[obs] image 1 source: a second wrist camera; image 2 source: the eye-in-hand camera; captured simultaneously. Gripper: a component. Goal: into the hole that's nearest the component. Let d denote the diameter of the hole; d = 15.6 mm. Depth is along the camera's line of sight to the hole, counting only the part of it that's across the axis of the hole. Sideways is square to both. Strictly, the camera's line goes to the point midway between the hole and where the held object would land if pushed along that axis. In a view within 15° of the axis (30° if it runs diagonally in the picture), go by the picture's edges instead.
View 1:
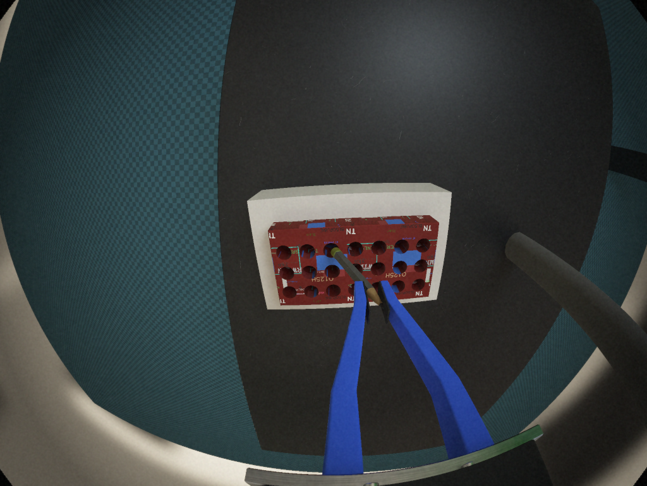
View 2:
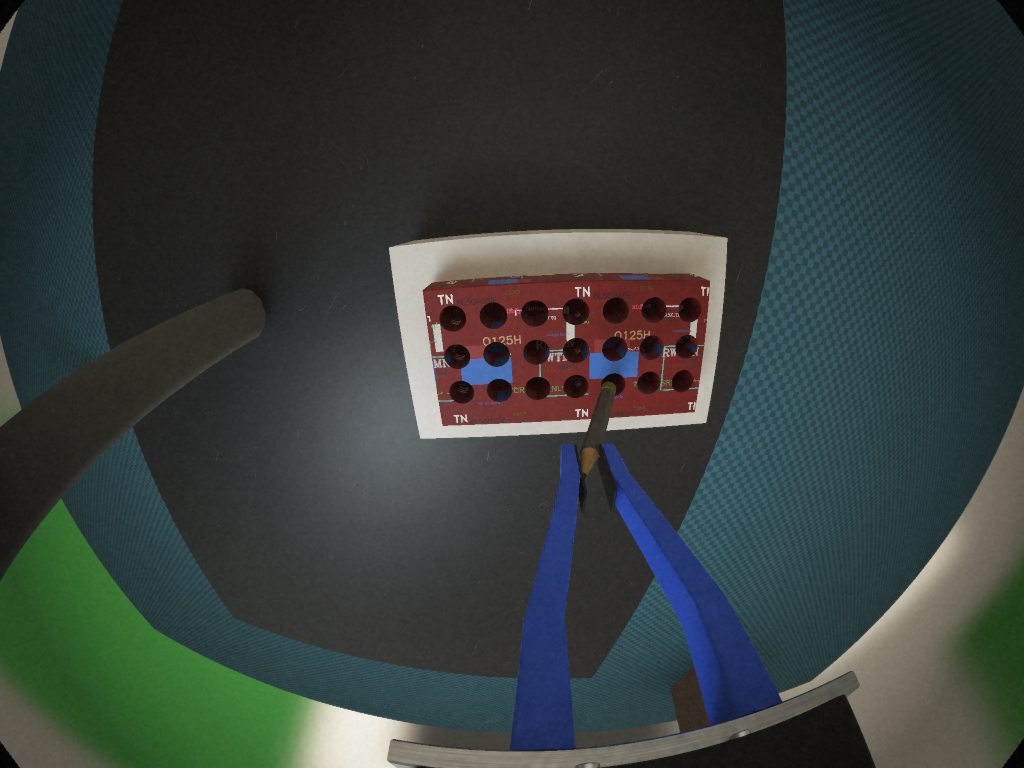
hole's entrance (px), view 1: [331, 250]
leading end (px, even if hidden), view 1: [335, 251]
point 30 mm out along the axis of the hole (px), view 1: [331, 264]
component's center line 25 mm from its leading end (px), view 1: [344, 262]
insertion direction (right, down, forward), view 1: [0.02, -0.39, 0.92]
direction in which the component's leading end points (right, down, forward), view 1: [-0.30, -0.37, 0.88]
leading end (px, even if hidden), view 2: [608, 387]
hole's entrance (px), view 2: [613, 384]
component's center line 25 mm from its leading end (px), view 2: [603, 406]
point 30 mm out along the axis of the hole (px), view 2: [625, 407]
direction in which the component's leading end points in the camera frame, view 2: [0.33, -0.40, 0.85]
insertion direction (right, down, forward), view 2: [0.02, -0.42, 0.91]
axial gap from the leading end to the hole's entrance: 3.4 mm
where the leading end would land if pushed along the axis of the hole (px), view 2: [607, 385]
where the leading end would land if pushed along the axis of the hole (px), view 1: [334, 249]
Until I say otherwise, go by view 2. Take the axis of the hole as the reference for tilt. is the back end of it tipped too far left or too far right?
left
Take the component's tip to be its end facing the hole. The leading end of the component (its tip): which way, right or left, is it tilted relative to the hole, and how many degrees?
Right, 16°
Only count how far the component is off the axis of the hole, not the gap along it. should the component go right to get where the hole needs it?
yes
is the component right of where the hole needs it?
no
